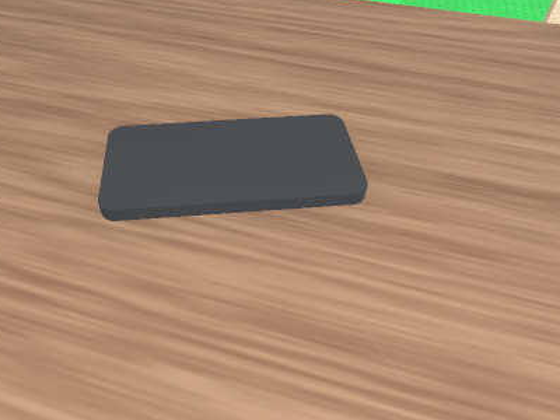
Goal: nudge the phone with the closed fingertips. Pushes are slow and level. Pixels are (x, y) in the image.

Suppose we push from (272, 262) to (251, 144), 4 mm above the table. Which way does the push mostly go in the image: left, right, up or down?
up

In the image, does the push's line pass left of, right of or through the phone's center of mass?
Right of it

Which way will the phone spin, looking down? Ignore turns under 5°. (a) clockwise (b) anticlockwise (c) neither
b
